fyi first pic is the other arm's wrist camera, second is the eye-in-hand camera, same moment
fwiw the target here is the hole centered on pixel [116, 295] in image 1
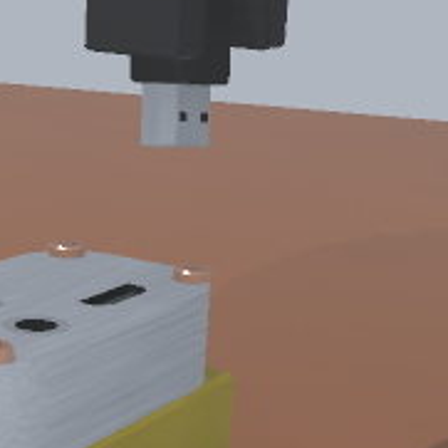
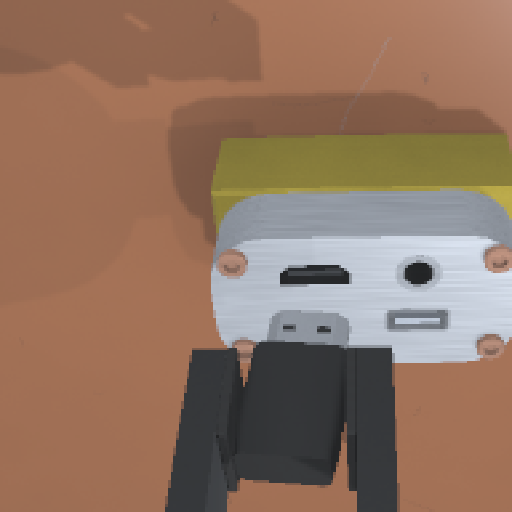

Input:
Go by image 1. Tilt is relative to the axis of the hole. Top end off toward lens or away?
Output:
away

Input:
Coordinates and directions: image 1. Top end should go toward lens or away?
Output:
toward

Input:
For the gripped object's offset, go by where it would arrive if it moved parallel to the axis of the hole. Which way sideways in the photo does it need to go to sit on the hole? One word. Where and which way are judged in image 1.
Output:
left

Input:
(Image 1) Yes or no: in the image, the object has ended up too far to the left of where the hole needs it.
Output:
No

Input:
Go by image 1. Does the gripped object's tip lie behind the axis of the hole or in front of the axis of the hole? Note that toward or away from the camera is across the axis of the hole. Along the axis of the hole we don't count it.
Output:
In front

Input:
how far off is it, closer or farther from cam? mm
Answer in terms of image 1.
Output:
closer, 6 mm
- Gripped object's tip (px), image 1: (179, 146)
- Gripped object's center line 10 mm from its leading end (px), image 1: (180, 76)
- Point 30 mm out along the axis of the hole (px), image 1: (125, 100)
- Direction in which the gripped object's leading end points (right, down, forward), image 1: [-0.02, 0.99, 0.15]
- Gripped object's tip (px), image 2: (310, 319)
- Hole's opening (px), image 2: (314, 275)
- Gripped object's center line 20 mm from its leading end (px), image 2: (294, 409)
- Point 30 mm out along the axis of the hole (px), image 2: (309, 380)
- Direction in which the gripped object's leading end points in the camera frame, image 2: [0.07, -0.74, 0.67]
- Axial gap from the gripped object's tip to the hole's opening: 24 mm
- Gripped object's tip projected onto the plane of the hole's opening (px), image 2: (315, 236)
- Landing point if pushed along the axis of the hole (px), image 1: (169, 308)

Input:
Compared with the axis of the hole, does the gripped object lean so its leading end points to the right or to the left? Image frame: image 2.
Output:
Right

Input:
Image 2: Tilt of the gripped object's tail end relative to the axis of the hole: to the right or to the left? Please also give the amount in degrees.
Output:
6° left
